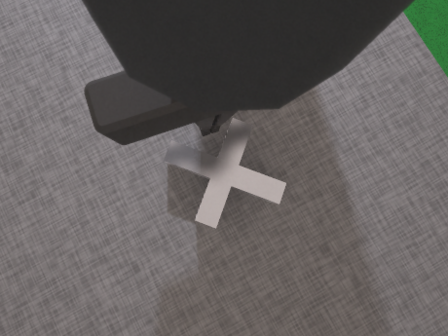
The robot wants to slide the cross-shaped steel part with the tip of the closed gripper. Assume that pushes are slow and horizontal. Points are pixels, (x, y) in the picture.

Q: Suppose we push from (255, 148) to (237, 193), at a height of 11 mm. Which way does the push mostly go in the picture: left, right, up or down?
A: down

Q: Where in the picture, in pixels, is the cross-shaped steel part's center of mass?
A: (223, 172)

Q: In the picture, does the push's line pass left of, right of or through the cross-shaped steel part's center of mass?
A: Right of it

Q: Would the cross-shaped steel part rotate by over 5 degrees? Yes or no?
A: Yes
